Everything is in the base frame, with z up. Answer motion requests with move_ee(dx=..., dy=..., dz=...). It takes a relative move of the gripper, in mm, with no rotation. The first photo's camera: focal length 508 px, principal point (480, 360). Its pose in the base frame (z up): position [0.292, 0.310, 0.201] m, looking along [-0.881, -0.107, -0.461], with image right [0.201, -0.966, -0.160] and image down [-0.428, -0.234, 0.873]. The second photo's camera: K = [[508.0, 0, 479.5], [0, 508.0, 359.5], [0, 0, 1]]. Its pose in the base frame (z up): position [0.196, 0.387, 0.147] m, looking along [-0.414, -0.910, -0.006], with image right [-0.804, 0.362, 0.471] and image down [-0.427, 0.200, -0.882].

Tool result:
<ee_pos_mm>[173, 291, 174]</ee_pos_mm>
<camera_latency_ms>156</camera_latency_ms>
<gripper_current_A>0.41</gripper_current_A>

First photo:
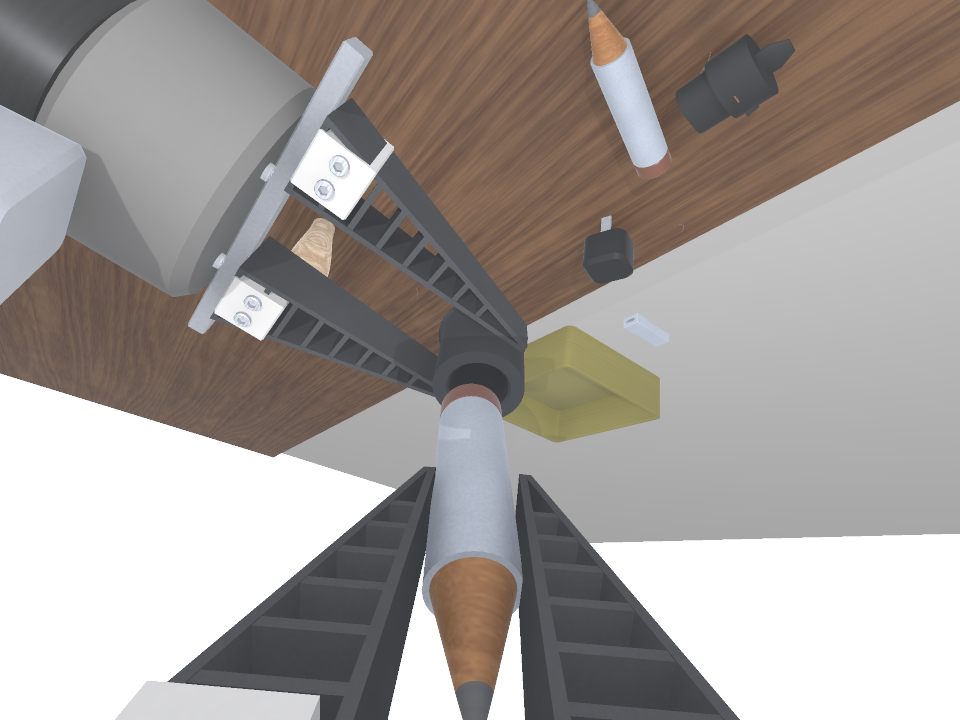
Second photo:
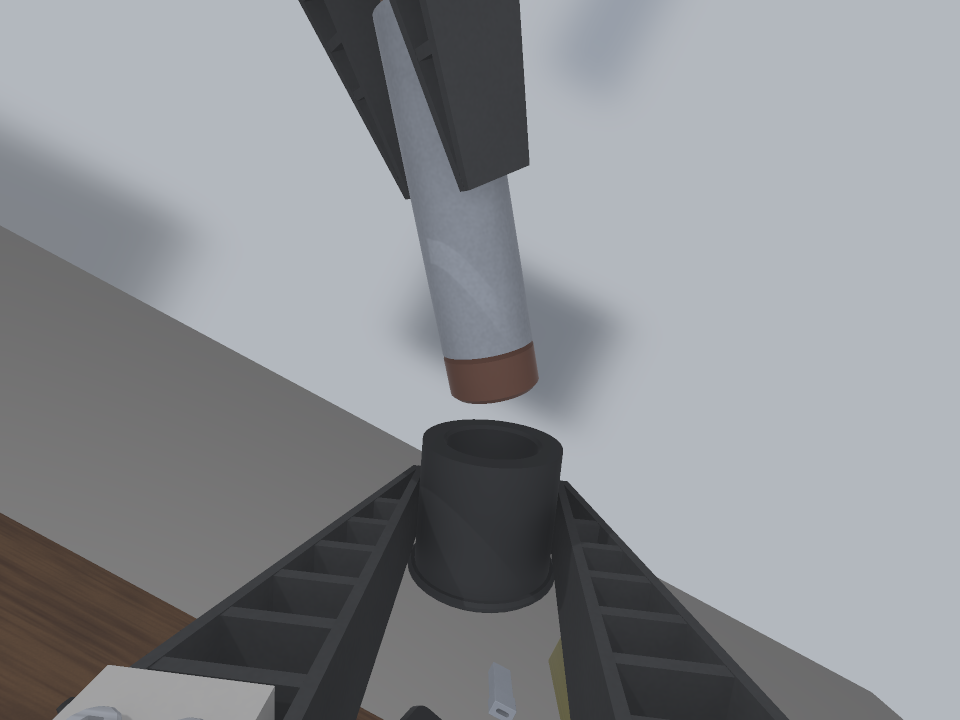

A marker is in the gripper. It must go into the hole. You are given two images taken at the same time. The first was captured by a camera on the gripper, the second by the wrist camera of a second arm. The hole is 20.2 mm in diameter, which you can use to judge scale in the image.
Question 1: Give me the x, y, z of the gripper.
[173, 291, 174]
